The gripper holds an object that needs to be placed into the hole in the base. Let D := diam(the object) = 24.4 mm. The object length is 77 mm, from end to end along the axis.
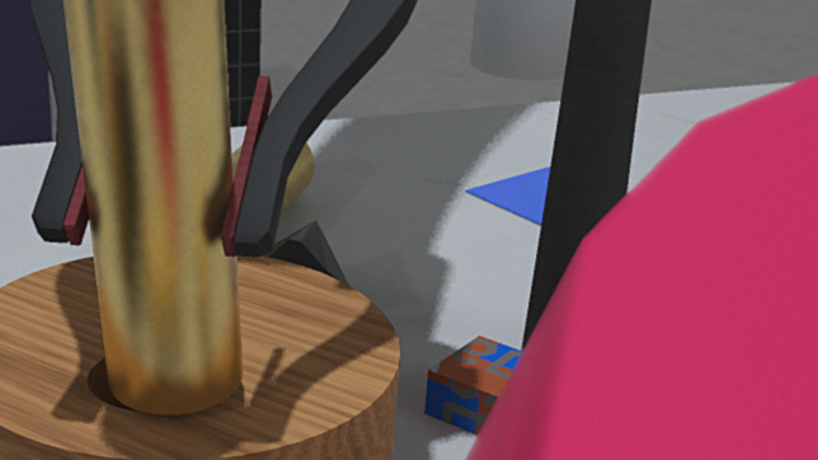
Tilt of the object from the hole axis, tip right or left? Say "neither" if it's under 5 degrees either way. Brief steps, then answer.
Tip at (176, 375)
50 mm back along its center line: (154, 121)
If it were straight, that would be at (172, 111)
The difference has a component of 18.3 px left
At about 6.19 px/mm, that's 18.3 / 6.19 = 3.0 mm
Its top leans asin(3.0 / 50) = 3° that way, so its tip points right
Answer: neither
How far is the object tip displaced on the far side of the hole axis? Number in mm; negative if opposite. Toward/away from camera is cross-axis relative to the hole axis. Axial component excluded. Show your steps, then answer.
Tip at (176, 375), hole at (154, 377)
Gap along the axis ≈ 2.9 mm
Pushed straight in, it lands at (176, 389)
Its miss has a component of 12.0 px closer to the camera
Scale that way ≈ 2.69 px/mm
Offset = 12.0 / 2.69 = 4.5 mm
Answer: -4.5
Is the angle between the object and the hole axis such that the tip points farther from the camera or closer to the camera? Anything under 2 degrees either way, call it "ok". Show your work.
Tip at (176, 375)
50 mm back along its center line: (154, 121)
If it were straight, that would be at (172, 111)
The difference has a component of 8.3 px closer to the camera
At about 1.97 px/mm, that's 8.3 / 1.97 = 4.2 mm
Its top leans asin(4.2 / 50) = 5° that way, so its tip points farther from the camera
Answer: farther
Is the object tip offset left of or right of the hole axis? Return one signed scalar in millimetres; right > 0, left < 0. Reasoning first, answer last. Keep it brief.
Tip at (176, 375), hole at (154, 377)
Gap along the axis ≈ 2.9 mm
Pushed straight in, it lands at (176, 389)
Its miss has a component of 21.3 px right
Scale that way ≈ 5.48 px/mm
Offset = 21.3 / 5.48 = 3.9 mm
Answer: 3.9
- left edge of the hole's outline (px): (87, 379)
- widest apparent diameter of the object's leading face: 135 px
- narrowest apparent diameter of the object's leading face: 75 px
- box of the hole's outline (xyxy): [87, 346, 221, 411]
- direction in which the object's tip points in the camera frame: [-0.01, 0.84, 0.55]
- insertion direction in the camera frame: [-0.06, 0.88, 0.47]
